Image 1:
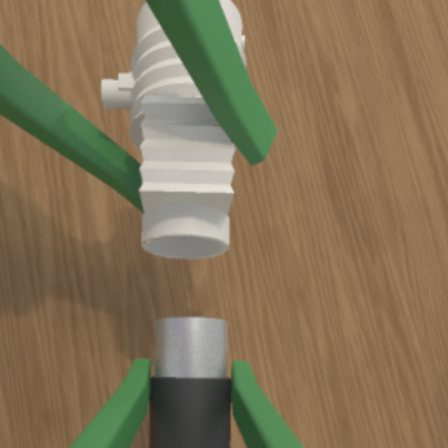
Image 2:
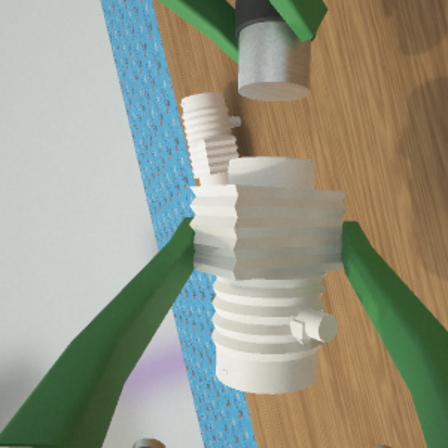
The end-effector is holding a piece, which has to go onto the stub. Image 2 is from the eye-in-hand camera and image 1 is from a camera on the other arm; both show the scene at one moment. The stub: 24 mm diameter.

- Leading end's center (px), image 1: (185, 248)
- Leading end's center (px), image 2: (271, 161)
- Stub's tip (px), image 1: (191, 321)
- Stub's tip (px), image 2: (274, 92)
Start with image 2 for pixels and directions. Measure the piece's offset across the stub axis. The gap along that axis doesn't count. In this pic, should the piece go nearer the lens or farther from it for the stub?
Farther
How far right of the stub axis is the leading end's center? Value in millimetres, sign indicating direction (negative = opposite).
0
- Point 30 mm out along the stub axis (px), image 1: (192, 230)
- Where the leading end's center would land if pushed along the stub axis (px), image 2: (273, 89)
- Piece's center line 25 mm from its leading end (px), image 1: (186, 170)
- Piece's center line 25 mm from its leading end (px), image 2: (270, 237)
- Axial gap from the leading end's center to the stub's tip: 23 mm
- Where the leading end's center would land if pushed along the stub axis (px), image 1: (184, 320)
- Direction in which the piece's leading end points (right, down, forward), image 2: [0.02, -1.00, -0.04]
